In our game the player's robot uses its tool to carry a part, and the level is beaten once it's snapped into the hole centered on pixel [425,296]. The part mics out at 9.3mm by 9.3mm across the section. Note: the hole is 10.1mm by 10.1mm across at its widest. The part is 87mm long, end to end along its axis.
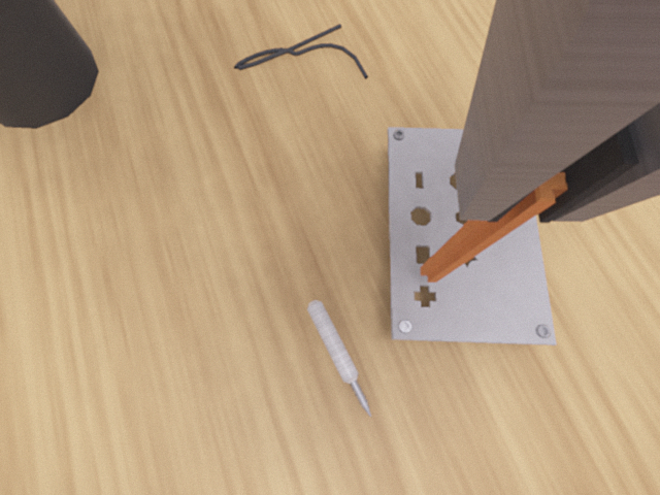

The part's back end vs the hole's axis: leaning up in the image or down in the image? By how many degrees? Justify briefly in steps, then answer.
Tip at (430, 272)
50 mm back along its center line: (474, 236)
If it were straight, that would be at (474, 229)
The difference has a component of 6.8 px down in the image
At about 3.17 px/mm, that's 6.8 / 3.17 = 2.1 mm
Its back end leans asin(2.1 / 50) = 2° that way, so its tip points up in the image
Final answer: Down, 2°
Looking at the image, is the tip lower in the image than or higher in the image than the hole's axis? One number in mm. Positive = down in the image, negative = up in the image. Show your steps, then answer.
Tip at (430, 272), hole at (425, 296)
Gap along the axis ≈ 10.5 mm
Pushed straight in, it lands at (424, 277)
Its miss has a component of 18.4 px up in the image
Scale that way ≈ 2.18 px/mm
Offset = 18.4 / 2.18 = 8.4 mm
Final answer: -8.4
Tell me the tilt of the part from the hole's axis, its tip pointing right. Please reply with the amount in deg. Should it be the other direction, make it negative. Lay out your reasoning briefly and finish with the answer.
Tip at (430, 272)
50 mm back along its center line: (474, 236)
If it were straight, that would be at (474, 229)
The difference has a component of 1.6 px left
At about 3.36 px/mm, that's 1.6 / 3.36 = 0.5 mm
Its back end leans asin(0.5 / 50) = 1° that way, so its tip points right
Final answer: 1
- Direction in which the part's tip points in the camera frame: [0.01, 0.28, 0.96]
